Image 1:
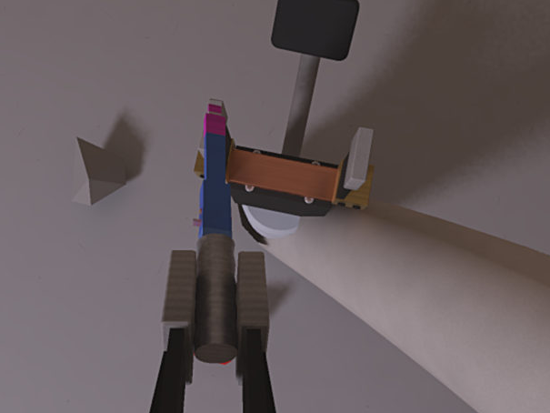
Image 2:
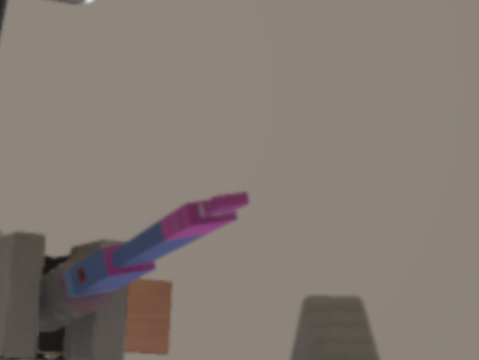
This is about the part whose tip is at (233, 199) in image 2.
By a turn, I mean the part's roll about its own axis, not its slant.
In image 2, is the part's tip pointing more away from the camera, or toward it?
Toward
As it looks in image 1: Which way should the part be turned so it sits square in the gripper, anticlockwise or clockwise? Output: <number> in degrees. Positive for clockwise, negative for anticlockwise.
-13
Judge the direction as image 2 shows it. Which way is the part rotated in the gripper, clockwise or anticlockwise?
Anticlockwise
